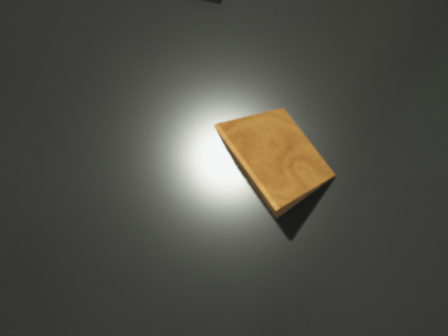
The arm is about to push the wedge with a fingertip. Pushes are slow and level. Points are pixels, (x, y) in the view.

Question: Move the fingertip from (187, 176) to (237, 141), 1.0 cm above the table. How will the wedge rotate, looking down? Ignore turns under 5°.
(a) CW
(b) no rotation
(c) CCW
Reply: a
